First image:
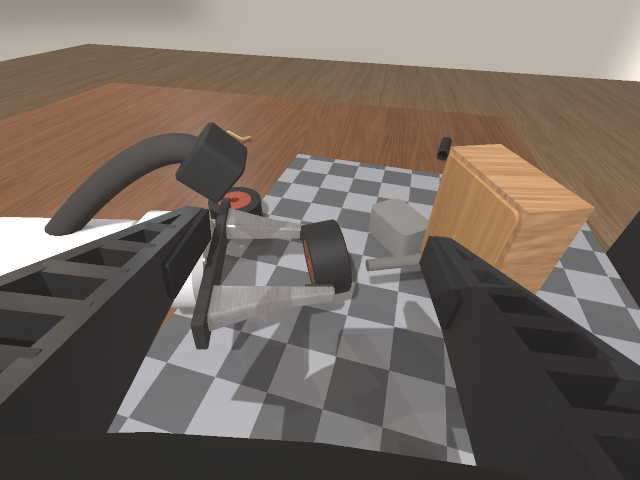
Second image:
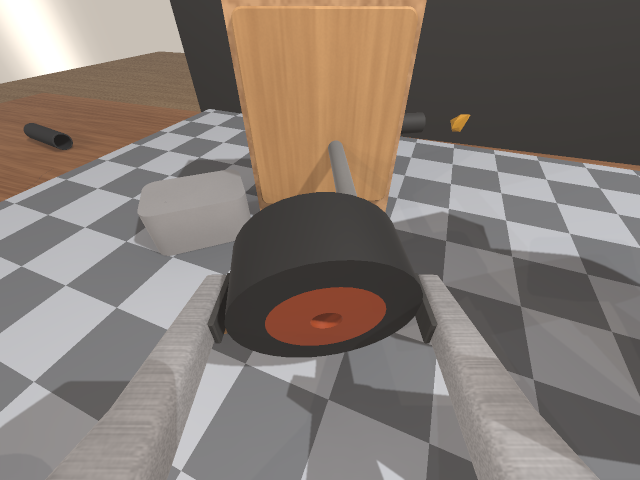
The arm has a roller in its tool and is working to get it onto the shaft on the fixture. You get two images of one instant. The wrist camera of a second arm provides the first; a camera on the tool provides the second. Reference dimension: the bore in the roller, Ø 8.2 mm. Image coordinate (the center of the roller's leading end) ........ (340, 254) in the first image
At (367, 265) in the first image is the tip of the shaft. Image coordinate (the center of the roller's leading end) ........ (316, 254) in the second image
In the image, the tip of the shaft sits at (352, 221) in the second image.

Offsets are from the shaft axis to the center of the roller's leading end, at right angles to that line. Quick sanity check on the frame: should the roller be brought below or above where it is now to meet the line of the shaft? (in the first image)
Below
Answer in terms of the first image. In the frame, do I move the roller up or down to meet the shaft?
down
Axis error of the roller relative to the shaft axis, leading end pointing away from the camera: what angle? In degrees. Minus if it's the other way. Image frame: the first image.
-0.9
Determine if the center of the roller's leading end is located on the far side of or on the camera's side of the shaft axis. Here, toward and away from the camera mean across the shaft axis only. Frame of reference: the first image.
far side
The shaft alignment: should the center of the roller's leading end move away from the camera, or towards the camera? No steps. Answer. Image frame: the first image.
towards
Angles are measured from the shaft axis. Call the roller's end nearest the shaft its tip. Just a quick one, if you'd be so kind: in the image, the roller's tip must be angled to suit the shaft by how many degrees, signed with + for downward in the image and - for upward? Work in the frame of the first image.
+6.5°
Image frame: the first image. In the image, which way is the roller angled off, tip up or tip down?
Tip up
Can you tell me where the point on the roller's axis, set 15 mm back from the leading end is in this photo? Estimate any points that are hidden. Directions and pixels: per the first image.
(318, 259)
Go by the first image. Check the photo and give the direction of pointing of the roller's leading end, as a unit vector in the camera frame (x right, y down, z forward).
[0.97, -0.20, 0.13]
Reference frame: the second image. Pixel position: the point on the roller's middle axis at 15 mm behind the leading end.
(323, 298)
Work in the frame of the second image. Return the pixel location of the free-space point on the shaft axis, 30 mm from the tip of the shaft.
(369, 293)
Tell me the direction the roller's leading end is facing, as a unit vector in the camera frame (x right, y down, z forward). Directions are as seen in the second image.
[-0.13, -0.73, 0.67]
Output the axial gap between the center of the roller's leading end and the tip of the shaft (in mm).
14.1
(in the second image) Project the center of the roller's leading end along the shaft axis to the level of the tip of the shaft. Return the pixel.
(314, 225)
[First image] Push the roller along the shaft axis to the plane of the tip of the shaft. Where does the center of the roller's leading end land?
(361, 252)
